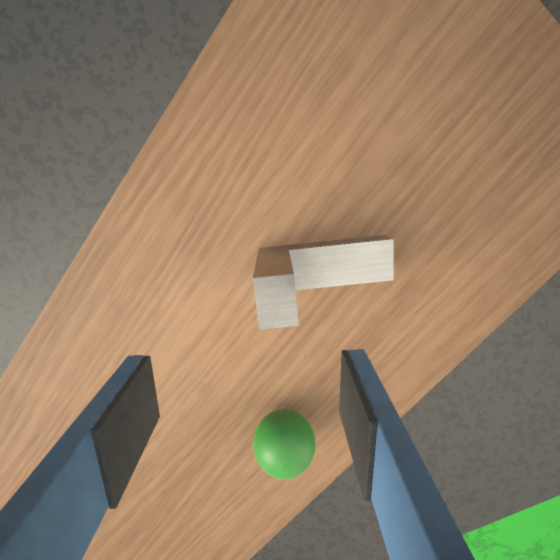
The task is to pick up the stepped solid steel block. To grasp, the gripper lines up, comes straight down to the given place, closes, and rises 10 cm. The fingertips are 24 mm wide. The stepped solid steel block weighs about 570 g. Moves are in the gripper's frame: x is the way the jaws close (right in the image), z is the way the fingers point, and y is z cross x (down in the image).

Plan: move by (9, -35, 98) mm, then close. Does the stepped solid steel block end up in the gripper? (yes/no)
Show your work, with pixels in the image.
Open fingertips: (220, 230) and (323, 228)
Their height above the table: 34 mm
Way in: clear.
Between the pads: nothing. They close 4 mm to the side of it.
Answer: no
